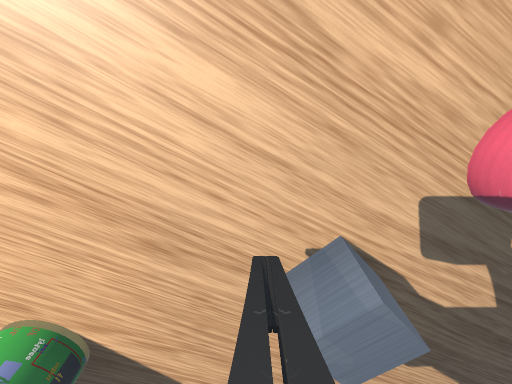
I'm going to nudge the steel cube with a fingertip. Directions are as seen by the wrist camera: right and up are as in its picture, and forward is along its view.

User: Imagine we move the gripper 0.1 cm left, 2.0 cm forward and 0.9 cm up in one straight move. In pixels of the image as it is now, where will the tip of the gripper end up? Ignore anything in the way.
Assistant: (262, 231)

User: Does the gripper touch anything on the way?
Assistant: No
